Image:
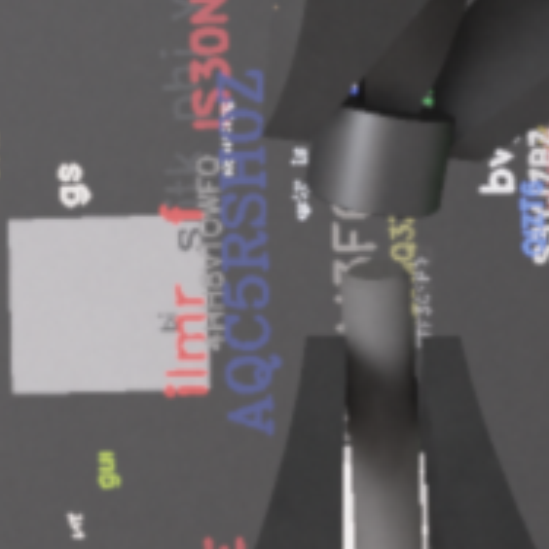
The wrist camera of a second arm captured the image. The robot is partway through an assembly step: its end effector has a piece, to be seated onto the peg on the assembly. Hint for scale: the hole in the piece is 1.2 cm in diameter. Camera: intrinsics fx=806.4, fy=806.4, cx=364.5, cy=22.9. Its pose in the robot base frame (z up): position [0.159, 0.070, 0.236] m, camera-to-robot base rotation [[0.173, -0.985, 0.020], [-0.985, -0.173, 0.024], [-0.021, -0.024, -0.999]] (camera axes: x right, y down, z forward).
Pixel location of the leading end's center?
[371, 196]
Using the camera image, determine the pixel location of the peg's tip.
[375, 269]
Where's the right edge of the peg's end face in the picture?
[404, 268]
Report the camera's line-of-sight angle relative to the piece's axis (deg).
75
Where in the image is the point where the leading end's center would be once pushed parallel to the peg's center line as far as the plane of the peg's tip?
[379, 345]
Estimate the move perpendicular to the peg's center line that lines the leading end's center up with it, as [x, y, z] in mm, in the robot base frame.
[1.8, 0.9, -26.0]
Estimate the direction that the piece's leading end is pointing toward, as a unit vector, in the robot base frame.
[-1.00, 0.00, -0.07]
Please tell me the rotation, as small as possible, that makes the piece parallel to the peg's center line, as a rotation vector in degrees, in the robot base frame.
[-1, 0, 12]
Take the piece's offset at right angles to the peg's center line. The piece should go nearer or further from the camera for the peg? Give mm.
Further, 26 mm.
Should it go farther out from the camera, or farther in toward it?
Farther out from the camera, 26 mm.
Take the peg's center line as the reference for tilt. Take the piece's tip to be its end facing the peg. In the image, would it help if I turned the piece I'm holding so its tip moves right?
Yes
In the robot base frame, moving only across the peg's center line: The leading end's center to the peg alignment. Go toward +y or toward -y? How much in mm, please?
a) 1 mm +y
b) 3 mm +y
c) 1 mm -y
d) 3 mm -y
a
